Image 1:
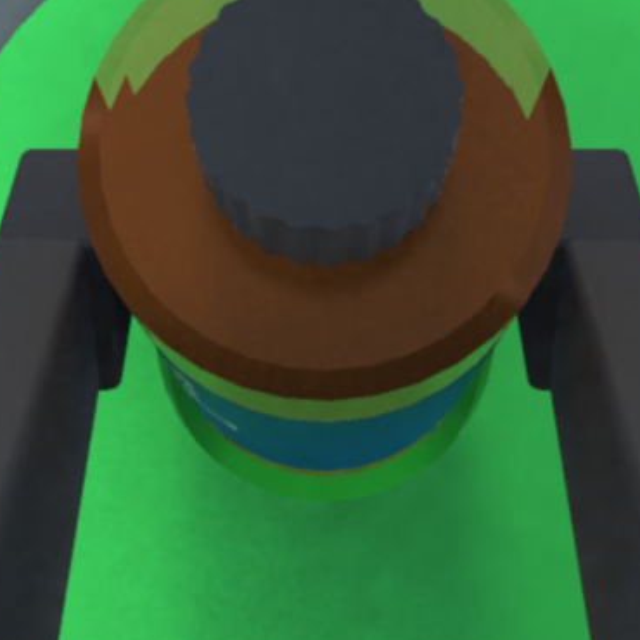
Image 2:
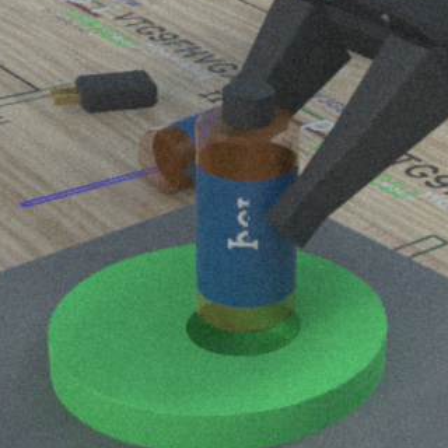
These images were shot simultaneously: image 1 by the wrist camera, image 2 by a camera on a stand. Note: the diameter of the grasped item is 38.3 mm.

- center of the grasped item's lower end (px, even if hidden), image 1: (324, 324)
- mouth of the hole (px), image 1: (325, 325)
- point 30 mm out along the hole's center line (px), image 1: (325, 281)
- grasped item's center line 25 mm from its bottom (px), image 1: (324, 287)
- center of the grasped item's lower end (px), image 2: (246, 310)
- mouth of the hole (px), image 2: (244, 325)
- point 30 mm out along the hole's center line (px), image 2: (244, 260)
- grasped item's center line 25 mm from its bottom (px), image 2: (246, 255)
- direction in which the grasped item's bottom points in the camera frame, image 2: [-0.10, 0.91, 0.40]
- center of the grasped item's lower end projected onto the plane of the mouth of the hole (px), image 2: (246, 324)
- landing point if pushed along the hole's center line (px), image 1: (324, 333)
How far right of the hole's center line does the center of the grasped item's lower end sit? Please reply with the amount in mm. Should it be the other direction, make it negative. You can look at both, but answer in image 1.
0
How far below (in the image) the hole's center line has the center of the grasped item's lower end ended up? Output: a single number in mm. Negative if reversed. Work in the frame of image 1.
1
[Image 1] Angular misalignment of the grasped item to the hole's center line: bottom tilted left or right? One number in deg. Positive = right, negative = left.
0.1
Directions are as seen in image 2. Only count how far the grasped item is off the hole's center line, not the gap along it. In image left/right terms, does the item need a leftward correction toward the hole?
Yes
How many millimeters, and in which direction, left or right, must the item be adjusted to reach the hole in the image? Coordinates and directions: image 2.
1 mm, left
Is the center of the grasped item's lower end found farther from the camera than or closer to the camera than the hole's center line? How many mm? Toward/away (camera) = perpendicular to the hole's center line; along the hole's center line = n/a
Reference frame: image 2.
1 mm farther
